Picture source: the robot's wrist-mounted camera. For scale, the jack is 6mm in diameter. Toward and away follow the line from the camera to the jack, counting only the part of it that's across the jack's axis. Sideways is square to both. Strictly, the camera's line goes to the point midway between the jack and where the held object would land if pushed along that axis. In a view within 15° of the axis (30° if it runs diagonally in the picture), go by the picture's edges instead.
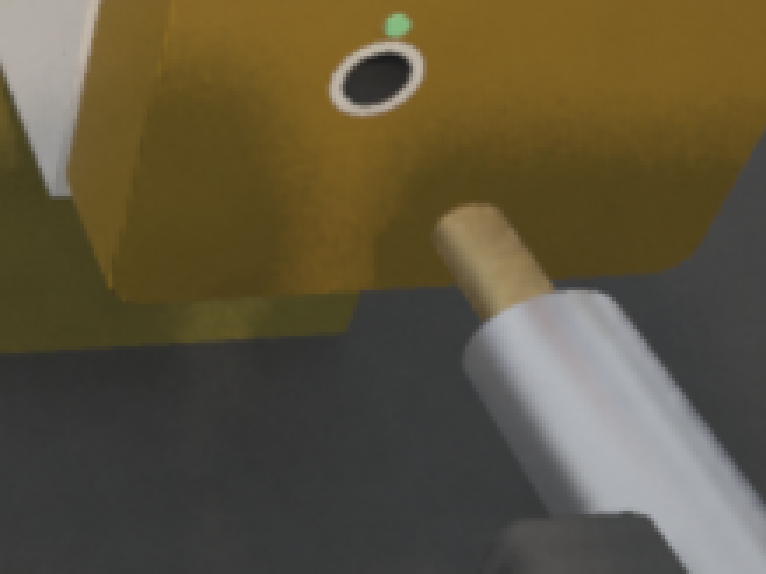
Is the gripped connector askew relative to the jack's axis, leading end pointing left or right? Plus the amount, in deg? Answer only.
right, 2 degrees

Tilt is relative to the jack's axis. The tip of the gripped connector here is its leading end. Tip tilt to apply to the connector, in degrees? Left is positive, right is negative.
+2°

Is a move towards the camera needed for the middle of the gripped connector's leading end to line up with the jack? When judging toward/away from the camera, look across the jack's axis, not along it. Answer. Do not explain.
yes

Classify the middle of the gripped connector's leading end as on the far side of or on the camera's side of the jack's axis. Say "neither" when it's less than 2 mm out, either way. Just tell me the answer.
far side
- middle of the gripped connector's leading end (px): [461, 220]
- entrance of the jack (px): [376, 79]
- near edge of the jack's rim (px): [362, 58]
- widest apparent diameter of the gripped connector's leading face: 52 px
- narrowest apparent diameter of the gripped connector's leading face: 29 px
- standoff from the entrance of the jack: 12.1 mm
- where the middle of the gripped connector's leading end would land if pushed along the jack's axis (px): [385, 114]
